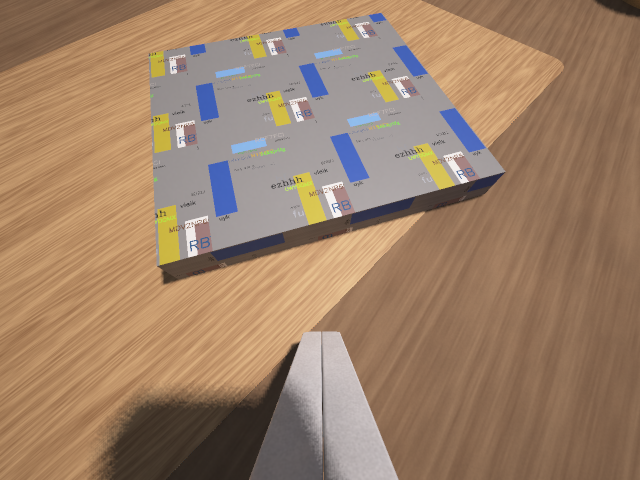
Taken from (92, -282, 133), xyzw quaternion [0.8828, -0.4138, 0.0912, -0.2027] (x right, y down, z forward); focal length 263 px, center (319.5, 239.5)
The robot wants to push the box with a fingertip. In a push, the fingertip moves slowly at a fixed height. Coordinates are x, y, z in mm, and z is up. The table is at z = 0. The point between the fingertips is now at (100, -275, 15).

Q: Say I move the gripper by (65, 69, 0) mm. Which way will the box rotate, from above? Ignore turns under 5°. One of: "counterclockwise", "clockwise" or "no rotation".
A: no rotation

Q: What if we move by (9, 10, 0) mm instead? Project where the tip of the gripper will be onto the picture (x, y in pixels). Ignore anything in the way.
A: (318, 306)
